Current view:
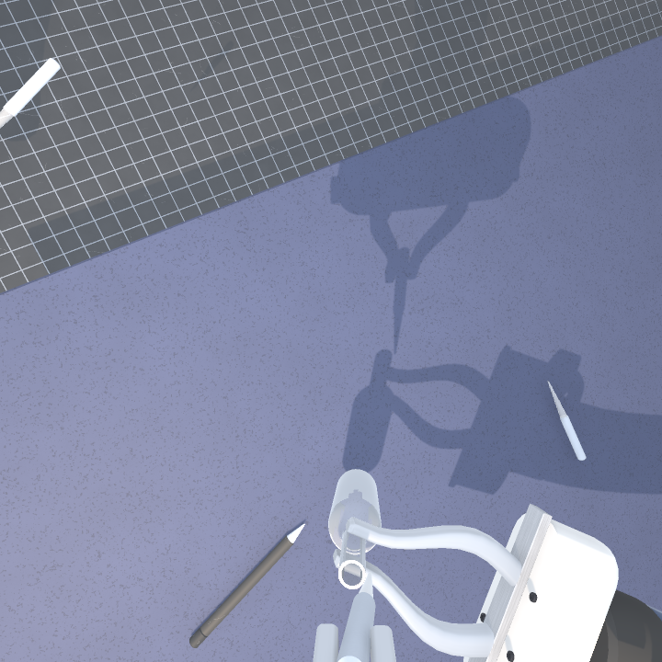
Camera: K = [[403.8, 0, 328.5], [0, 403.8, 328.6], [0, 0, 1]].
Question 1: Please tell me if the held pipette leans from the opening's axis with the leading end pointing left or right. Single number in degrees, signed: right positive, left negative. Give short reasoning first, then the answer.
Leading end at (370, 573)
50 mm back along its center line: (363, 609)
If it were straight, that would be at (372, 637)
The difference has a component of 9.5 px left
At about 2.72 px/mm, that's 9.5 / 2.72 = 3.5 mm
Its rear end leans asin(3.5 / 50) = 4° that way, so its leading end points right
So: 4

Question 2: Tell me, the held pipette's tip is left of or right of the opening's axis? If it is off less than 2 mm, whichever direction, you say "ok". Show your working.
Leading end at (370, 573), opening at (352, 574)
Gap along the axis ≈ 0.3 mm
Pushed straight in, it lands at (370, 573)
Its miss has a component of 18.2 px right
Scale that way ≈ 2.05 px/mm
Offset = 18.2 / 2.05 = 8.9 mm
So: Right

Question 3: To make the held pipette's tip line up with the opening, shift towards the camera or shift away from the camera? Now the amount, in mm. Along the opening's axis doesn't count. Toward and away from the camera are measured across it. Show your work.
Leading end at (370, 573), opening at (352, 574)
Gap along the axis ≈ 0.3 mm
Pushed straight in, it lands at (370, 573)
Its miss has a component of 2.5 px towards the camera
Scale that way ≈ 2.18 px/mm
Offset = 2.5 / 2.18 = 1.1 mm
So: 1.1 mm away

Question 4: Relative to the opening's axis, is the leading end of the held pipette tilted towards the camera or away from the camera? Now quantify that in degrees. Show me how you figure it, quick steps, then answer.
If it were straight, the held pipette would be seen about 24° from end-on
It's seen about 14° from end-on
Its rear end leans 24 - 14 = 10° towards the camera, so its leading end points away from the camera
So: 10 degrees away
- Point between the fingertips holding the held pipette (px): (354, 638)
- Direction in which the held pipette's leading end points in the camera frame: [0.15, 0.30, 0.94]
